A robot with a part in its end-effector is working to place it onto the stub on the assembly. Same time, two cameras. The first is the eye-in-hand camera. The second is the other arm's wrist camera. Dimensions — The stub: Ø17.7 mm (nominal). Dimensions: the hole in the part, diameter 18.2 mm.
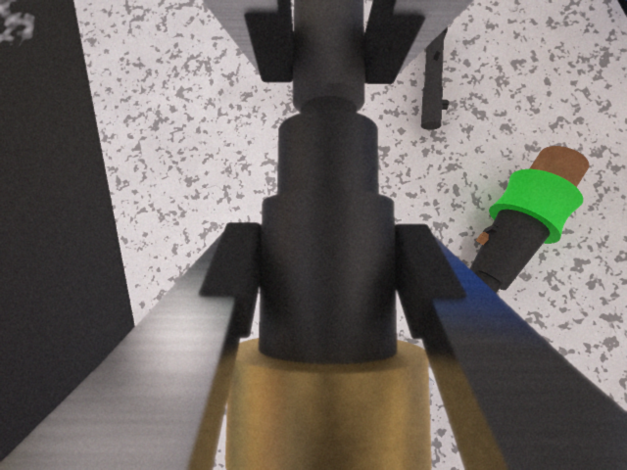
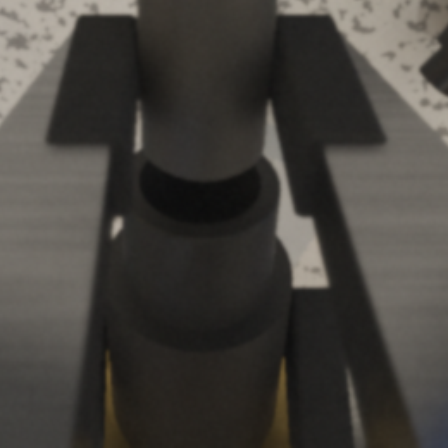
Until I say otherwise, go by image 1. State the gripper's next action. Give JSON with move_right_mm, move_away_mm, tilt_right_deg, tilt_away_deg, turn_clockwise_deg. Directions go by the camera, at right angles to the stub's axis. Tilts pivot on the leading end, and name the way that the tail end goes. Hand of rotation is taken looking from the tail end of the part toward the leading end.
{"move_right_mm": 0.2, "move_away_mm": 0.0, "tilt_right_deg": 0, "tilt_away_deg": 0, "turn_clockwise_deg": 0}
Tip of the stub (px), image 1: (328, 110)
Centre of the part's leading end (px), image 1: (327, 132)
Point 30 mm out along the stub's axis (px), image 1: (328, 232)
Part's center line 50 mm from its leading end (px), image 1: (327, 344)
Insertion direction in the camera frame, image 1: [0.01, -0.99, 0.12]
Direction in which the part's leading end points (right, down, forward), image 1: [0.01, -0.99, 0.12]
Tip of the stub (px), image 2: (202, 149)
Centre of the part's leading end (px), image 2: (200, 179)
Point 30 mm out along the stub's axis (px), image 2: (197, 292)
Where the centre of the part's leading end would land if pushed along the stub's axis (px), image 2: (200, 149)
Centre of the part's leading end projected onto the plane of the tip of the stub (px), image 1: (327, 110)
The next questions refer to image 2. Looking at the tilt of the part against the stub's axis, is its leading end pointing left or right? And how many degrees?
0 degrees
